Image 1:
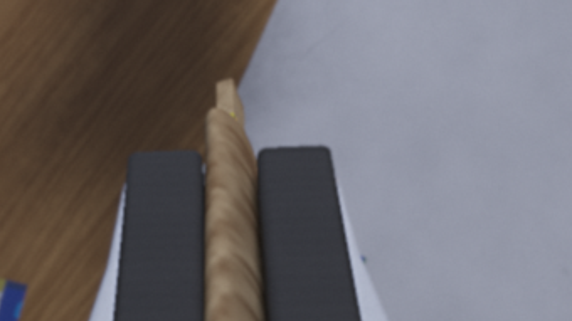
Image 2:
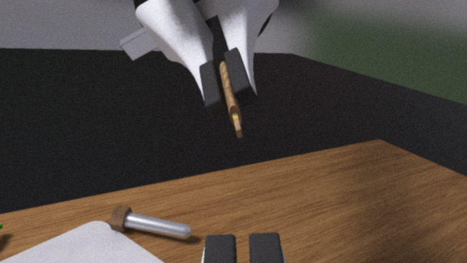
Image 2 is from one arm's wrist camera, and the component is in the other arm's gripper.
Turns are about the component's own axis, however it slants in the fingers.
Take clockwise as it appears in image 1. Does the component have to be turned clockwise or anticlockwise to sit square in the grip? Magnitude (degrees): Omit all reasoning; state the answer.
clockwise, 17 degrees

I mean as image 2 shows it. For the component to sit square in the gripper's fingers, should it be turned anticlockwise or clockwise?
anticlockwise
